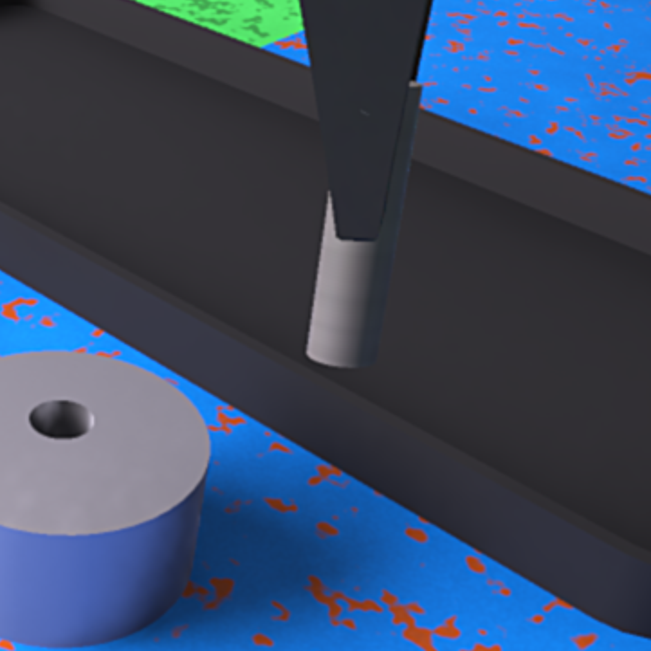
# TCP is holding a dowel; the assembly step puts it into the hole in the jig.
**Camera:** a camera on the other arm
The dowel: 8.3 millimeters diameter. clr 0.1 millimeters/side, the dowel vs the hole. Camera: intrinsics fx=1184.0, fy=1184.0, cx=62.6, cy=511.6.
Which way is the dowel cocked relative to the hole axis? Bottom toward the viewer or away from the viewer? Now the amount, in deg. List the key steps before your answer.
If it were straight, the dowel would be seen about 58° from end-on
It's seen about 73° from end-on
Its top leans 73 - 58 = 15° away from the viewer, so its bottom points toward the viewer
Answer: toward, 15 deg
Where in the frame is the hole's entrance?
(61, 419)
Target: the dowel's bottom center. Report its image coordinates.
(341, 356)
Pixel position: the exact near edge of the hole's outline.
(56, 439)
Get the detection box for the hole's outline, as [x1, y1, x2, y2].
[29, 400, 94, 439]
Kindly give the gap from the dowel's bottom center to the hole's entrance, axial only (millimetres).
14.6 mm
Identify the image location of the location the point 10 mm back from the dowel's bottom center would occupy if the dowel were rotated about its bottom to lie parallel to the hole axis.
(358, 283)
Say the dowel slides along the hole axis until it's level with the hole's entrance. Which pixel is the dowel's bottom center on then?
(319, 450)
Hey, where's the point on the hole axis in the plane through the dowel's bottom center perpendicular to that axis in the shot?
(66, 324)
